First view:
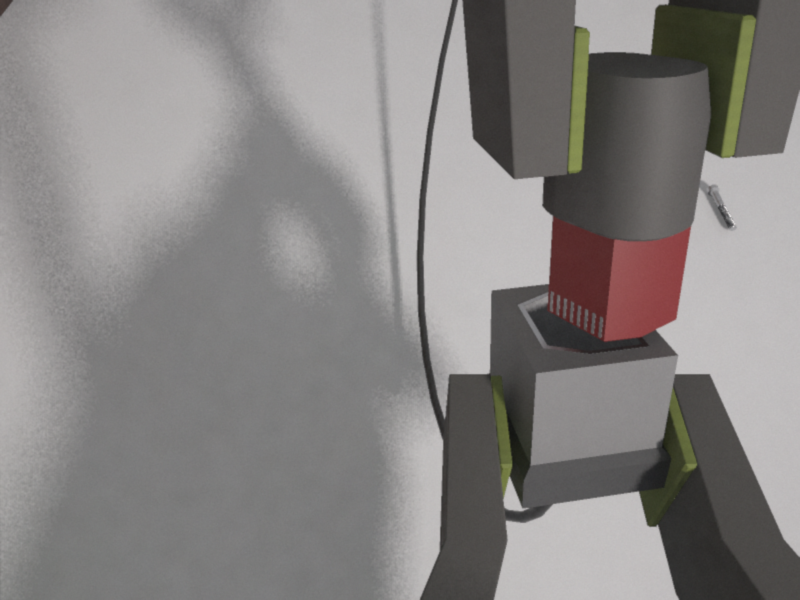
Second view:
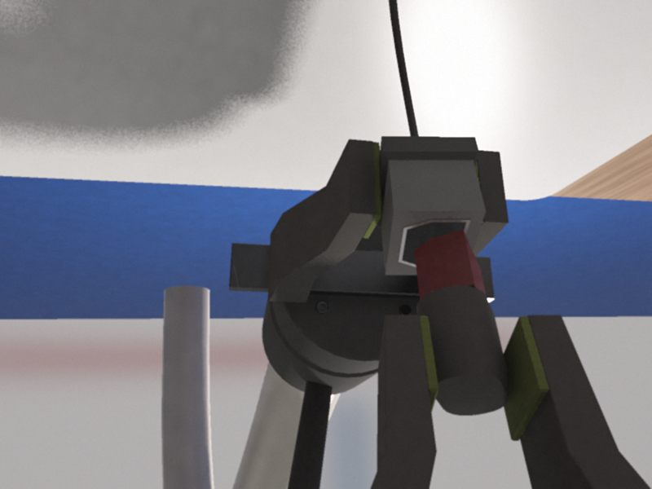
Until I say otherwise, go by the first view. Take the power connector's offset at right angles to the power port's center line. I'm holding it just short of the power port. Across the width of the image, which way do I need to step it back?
To the left.
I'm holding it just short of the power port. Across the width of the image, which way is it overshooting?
To the right.
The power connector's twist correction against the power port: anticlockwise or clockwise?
The twist correction is clockwise.
